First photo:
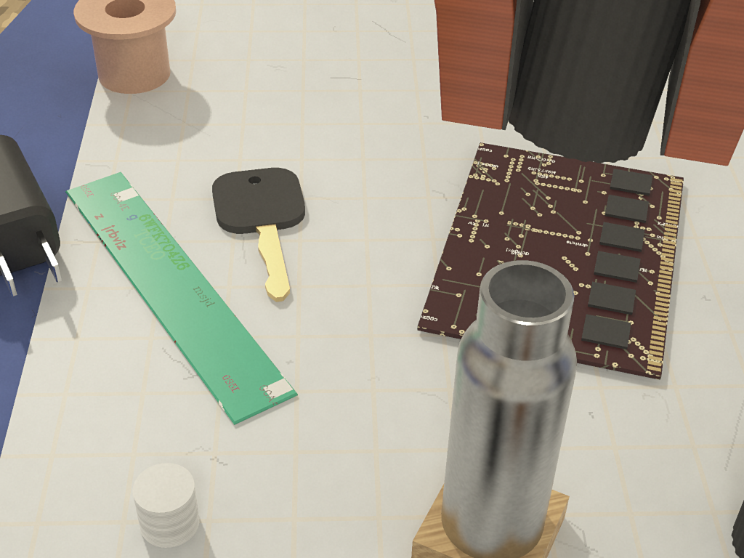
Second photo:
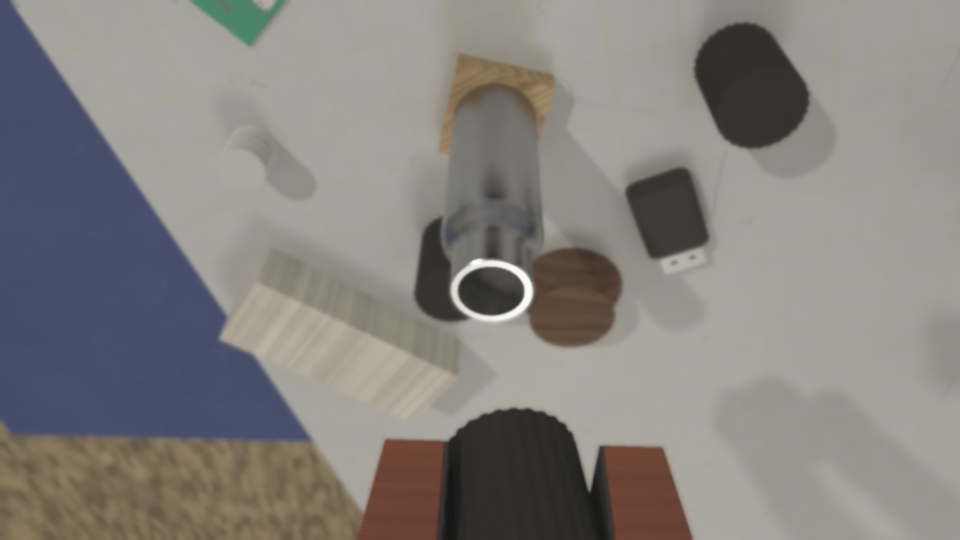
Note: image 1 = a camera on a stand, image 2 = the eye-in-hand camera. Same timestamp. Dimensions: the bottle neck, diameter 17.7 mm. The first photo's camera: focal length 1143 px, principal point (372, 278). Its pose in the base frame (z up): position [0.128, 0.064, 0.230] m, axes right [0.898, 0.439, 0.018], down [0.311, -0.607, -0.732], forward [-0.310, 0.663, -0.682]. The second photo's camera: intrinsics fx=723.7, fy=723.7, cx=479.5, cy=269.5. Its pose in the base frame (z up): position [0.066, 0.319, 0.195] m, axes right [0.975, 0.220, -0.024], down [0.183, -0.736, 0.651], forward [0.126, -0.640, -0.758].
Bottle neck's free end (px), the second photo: (491, 291)
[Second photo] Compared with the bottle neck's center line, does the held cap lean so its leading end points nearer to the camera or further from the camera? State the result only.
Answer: Further
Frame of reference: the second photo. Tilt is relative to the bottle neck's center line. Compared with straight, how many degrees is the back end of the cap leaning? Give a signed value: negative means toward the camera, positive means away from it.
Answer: -7°
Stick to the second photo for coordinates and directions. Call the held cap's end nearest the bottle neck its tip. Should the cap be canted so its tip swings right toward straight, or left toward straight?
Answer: Right
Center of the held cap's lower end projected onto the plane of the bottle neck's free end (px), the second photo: (508, 298)
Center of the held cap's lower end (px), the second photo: (510, 456)
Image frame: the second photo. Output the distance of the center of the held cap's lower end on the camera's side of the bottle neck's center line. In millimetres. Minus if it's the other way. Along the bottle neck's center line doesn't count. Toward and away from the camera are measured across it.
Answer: -2
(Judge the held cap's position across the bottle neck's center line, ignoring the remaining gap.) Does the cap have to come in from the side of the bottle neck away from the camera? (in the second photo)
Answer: Yes
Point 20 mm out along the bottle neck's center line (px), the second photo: (490, 362)
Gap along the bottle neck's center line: 40 mm
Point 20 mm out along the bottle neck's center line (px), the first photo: (539, 208)
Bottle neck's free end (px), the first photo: (527, 290)
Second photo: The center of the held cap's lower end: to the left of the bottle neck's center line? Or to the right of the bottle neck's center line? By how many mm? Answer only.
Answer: Right, 4 mm
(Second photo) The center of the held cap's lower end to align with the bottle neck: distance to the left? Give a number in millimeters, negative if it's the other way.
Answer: 4
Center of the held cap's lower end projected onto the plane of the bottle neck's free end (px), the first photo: (545, 300)
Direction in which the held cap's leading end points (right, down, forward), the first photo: [-0.16, 0.78, 0.60]
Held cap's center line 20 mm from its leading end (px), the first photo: (609, 11)
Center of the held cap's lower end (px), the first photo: (575, 124)
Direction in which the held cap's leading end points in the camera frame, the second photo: [-0.09, -0.55, 0.83]
